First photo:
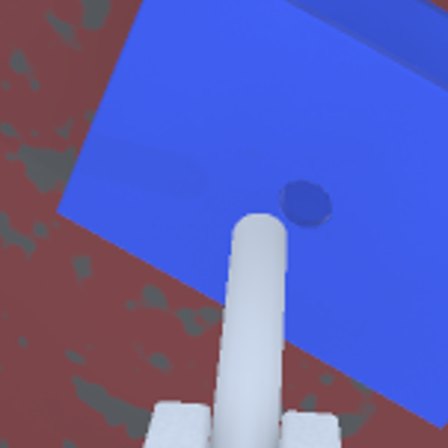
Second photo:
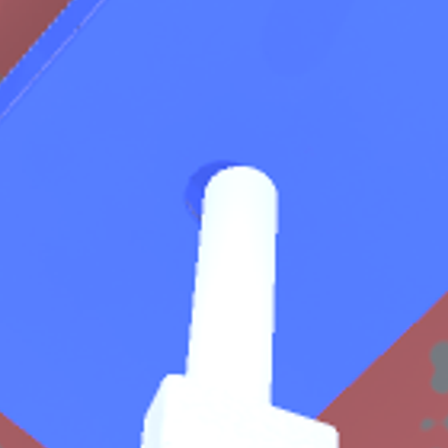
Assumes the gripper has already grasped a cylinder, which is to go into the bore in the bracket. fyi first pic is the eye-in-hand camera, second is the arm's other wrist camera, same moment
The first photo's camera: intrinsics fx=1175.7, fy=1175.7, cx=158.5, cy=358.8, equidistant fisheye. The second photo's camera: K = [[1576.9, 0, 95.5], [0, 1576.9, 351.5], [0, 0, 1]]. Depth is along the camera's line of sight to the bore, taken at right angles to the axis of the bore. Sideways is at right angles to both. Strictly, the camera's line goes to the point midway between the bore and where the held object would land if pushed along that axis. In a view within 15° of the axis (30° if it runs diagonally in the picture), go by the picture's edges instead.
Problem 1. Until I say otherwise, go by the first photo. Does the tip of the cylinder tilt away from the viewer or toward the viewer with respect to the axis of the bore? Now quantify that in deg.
Away, 5 degrees
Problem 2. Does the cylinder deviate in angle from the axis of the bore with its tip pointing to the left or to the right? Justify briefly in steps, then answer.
Tip at [259, 236]
30 mm back along its center line: [249, 373]
If it were straight, that would be at [186, 365]
The difference has a component of 58.9 px to the right
At about 8.74 px/mm, that's 58.9 / 8.74 = 6.7 mm
Its tail end leans asin(6.7 / 30) = 13° that way, so its tip points to the left
Final answer: Left
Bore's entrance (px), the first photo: [304, 205]
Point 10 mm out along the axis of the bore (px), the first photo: [286, 240]
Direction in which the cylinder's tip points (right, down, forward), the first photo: [0.11, -0.61, 0.79]
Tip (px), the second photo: [240, 198]
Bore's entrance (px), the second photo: [221, 196]
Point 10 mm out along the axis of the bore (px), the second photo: [225, 227]
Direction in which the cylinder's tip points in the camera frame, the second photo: [0.11, -0.61, 0.79]
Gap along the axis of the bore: 10.6 mm
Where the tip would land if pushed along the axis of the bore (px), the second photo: [235, 166]
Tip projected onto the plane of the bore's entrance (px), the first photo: [280, 199]
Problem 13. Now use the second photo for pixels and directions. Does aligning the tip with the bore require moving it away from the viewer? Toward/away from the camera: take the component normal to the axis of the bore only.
Yes
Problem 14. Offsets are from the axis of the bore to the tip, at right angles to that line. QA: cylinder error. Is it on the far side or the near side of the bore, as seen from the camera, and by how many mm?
Near side, 3.1 mm
